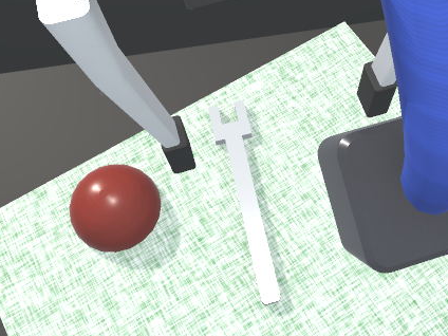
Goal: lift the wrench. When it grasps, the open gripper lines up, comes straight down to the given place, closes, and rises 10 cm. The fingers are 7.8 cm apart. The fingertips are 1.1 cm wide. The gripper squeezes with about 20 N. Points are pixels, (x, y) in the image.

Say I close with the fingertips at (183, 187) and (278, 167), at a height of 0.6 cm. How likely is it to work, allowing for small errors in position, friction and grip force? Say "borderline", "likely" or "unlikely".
borderline
